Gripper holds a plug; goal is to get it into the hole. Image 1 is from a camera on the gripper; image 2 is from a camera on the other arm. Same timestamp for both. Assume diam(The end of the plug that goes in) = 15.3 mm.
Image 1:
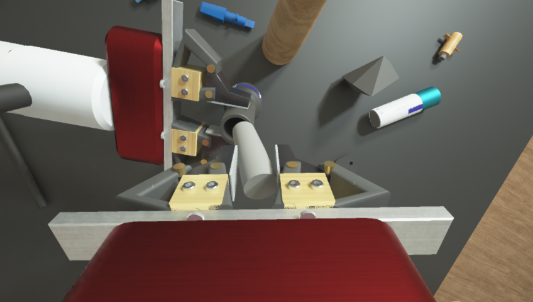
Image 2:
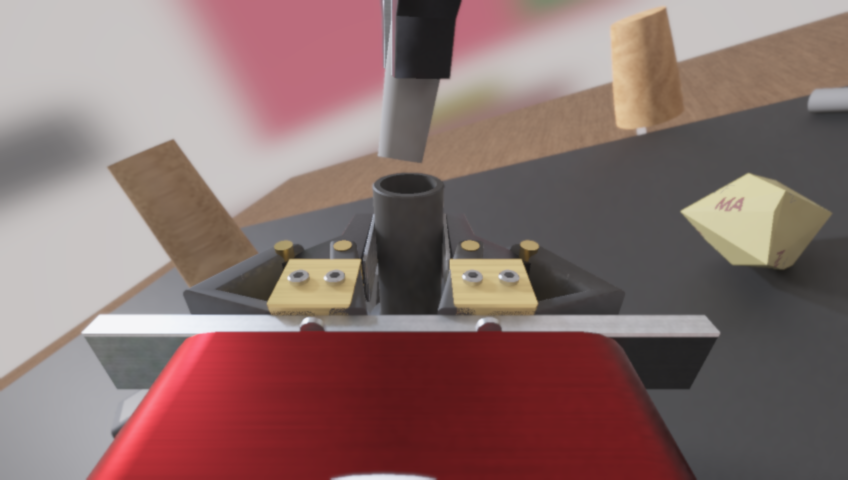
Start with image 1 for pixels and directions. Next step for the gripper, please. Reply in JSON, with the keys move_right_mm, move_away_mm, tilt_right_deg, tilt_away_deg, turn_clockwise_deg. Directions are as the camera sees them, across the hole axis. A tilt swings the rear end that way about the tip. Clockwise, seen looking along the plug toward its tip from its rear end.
{"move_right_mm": -4.2, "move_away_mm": 2.8, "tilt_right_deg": -17, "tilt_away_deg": -9, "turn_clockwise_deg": 0}
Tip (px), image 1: [243, 131]
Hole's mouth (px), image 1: [236, 130]
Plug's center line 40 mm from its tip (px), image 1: [259, 179]
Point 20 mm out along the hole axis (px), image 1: [232, 144]
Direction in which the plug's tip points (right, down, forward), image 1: [-0.25, -0.61, 0.75]
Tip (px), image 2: [400, 159]
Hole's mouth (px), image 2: [408, 183]
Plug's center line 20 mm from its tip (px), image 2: [411, 87]
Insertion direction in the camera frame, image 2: [0.00, 0.88, 0.48]
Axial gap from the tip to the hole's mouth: 5.7 mm
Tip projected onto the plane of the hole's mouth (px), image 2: [400, 178]
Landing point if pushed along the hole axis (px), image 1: [244, 127]

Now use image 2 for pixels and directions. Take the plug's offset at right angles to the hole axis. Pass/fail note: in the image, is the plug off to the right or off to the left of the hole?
Off to the left

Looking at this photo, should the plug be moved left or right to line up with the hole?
It should be moved right.
